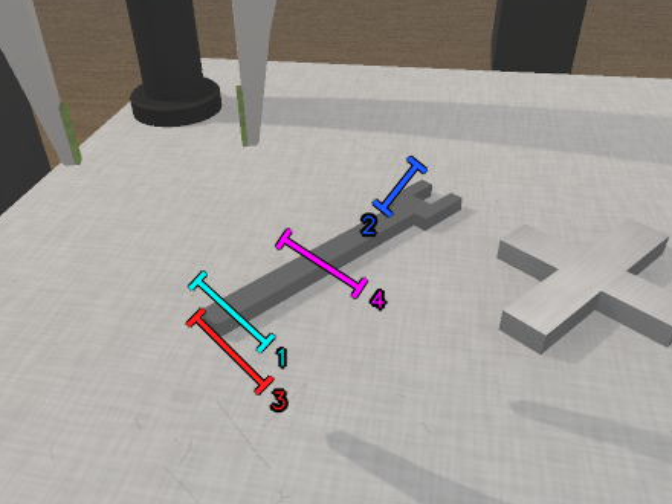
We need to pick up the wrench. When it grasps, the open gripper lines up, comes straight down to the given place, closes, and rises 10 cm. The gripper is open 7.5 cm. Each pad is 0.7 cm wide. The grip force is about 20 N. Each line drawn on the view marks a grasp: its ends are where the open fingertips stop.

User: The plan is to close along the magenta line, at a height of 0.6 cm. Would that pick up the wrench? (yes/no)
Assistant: yes
